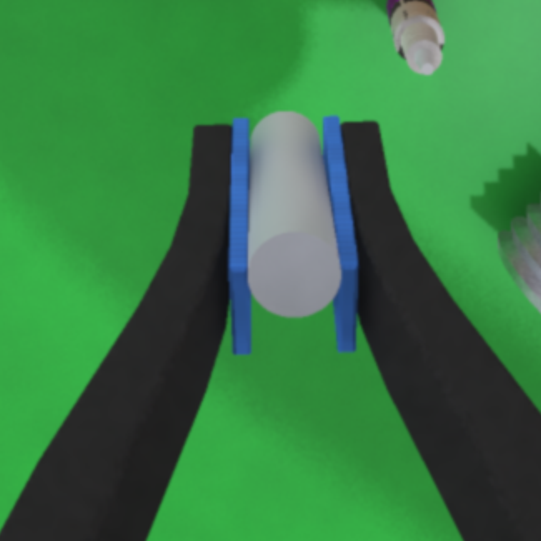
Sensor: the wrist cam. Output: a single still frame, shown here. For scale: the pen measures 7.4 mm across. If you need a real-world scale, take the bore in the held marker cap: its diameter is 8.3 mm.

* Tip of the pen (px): (427, 69)
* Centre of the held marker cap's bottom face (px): (285, 143)
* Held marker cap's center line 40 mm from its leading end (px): (293, 257)
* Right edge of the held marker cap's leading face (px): (320, 140)
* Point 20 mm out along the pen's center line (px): (437, 104)
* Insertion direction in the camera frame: [0.07, -0.23, 0.97]
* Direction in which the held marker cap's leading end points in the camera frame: [0.00, -0.23, 0.97]
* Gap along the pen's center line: 24 mm
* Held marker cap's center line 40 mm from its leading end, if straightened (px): (270, 255)
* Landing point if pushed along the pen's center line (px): (291, 98)
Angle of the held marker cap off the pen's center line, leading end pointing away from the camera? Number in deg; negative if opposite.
-1
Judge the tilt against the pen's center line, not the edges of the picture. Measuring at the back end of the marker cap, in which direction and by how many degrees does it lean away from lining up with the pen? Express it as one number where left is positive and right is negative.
-4°
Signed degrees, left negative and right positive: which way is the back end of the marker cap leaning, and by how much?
+4°
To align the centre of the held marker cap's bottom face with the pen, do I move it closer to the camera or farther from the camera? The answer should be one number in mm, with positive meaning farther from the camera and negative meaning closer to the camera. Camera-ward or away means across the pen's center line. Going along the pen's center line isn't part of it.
-4
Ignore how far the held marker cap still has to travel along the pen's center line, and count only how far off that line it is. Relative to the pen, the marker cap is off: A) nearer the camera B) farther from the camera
B
